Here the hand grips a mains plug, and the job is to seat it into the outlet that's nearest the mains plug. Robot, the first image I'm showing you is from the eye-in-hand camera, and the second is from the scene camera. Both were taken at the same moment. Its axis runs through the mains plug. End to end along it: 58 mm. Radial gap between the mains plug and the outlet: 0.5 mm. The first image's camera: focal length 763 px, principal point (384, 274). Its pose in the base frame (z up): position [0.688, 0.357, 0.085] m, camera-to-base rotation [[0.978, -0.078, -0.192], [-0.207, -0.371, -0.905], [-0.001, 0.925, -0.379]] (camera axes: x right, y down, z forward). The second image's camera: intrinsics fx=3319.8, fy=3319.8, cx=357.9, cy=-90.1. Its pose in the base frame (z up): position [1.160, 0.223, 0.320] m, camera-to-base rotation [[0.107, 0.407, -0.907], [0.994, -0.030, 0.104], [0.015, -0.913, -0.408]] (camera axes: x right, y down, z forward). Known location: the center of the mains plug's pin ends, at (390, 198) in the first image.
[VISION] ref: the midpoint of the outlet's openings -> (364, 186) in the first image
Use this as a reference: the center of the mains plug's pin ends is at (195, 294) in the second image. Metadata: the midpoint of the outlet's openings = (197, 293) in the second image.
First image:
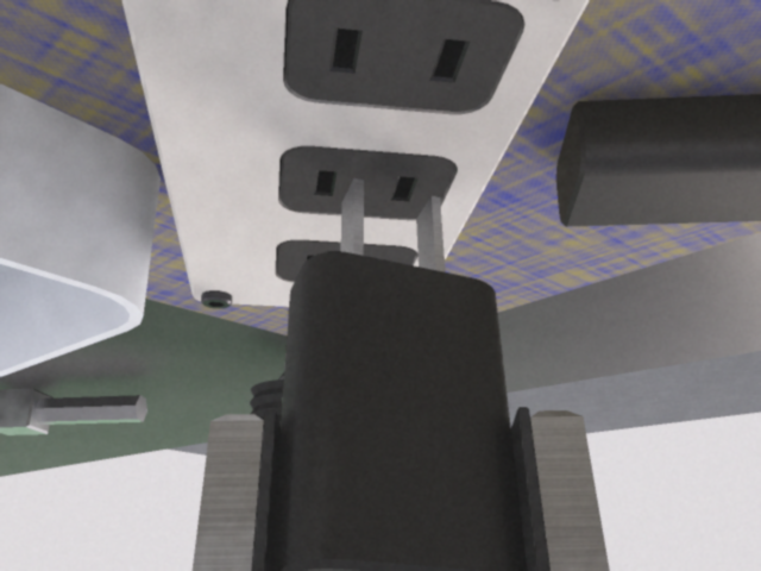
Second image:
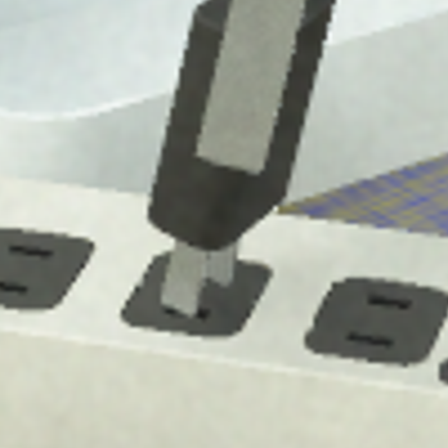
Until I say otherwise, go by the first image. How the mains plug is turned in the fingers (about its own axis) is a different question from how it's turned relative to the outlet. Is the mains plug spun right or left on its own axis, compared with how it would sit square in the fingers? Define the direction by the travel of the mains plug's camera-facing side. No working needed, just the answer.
Right
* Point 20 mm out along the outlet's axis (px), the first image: (363, 304)
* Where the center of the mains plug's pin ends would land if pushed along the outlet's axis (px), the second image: (195, 305)

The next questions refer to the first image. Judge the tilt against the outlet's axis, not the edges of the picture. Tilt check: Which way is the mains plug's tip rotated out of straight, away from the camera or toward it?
The tip is rotated 12° away from the camera.
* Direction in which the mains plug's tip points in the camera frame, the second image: [-0.22, 0.88, 0.43]
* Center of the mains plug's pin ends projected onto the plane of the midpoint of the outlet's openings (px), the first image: (390, 185)
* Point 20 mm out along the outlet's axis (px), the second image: (196, 191)
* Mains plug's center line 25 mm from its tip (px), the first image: (394, 336)

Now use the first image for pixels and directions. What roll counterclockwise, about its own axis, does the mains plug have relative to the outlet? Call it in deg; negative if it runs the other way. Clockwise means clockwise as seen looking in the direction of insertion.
-12
